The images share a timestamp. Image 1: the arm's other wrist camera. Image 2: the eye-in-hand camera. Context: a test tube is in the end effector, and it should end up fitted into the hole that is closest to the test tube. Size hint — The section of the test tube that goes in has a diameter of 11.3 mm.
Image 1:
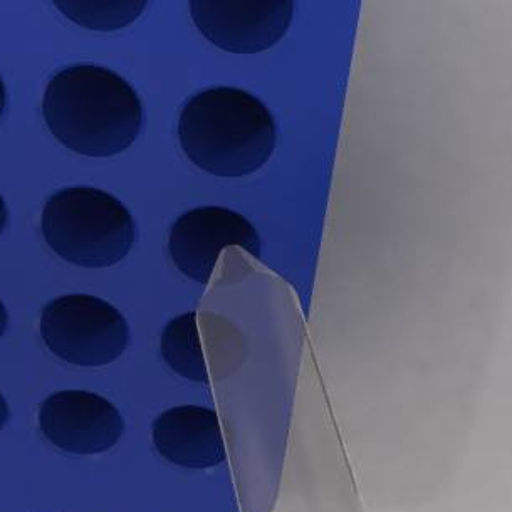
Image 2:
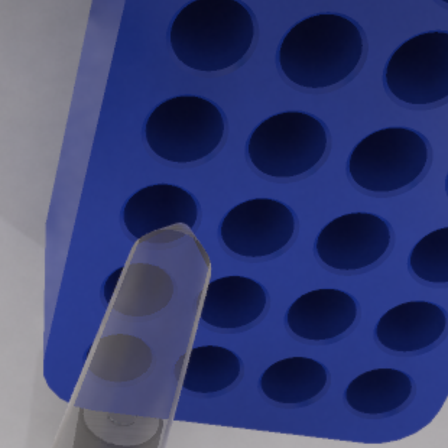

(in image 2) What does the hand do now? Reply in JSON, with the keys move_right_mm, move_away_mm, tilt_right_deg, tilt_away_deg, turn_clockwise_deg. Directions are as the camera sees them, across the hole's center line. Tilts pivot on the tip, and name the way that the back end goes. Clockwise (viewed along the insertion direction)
{"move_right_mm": 3.0, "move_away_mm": 1.6, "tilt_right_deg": 12, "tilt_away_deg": 11, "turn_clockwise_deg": 0}
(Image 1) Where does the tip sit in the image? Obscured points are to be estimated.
(232, 254)
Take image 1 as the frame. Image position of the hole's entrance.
(226, 136)
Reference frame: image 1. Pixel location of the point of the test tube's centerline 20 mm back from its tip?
(265, 376)
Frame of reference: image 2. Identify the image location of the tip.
(180, 231)
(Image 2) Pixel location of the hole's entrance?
(184, 132)
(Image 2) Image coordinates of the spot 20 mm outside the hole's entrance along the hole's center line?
(197, 203)
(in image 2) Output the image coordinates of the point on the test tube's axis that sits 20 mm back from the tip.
(156, 305)
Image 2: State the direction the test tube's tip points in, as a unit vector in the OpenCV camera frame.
[0.25, -0.47, 0.85]
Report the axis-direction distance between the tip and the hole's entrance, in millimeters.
28.1
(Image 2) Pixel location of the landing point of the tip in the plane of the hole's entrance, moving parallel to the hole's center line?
(165, 127)
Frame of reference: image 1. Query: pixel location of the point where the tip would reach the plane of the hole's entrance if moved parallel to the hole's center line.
(251, 142)
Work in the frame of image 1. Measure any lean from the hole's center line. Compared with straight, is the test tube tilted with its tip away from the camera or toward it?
It's tilted with its tip toward the camera.
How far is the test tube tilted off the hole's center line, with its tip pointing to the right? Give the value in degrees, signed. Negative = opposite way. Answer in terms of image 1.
-16
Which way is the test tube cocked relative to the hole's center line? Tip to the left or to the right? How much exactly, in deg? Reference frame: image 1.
16° left
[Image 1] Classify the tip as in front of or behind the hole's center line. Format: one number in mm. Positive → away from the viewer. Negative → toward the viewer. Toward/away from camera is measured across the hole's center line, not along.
0.1
